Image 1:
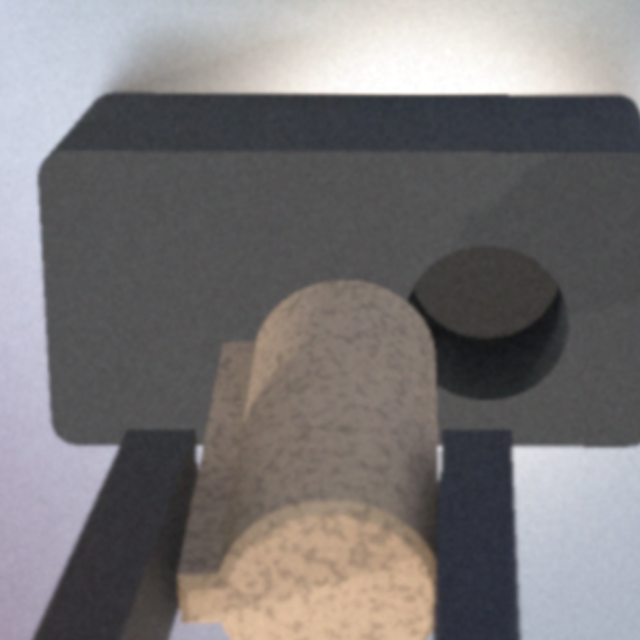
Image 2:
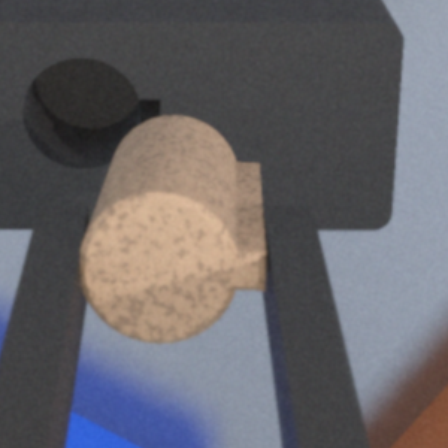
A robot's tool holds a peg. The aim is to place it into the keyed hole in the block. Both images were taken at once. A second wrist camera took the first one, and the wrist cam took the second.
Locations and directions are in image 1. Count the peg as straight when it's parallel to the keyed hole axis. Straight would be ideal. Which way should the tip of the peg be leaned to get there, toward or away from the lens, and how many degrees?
Away from the lens, 7.0°
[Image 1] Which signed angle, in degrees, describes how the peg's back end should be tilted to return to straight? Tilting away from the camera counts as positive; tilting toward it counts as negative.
-7.0°
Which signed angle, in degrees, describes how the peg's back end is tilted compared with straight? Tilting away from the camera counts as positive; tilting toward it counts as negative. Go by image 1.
+7.0°
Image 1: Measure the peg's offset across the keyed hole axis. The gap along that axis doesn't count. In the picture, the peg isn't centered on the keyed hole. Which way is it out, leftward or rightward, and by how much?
Leftward, 14.5 mm
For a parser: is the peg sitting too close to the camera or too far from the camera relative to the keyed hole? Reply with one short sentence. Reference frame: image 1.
It is too close to the camera.
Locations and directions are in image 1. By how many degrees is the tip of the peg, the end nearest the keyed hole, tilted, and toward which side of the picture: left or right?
3.2° to the left
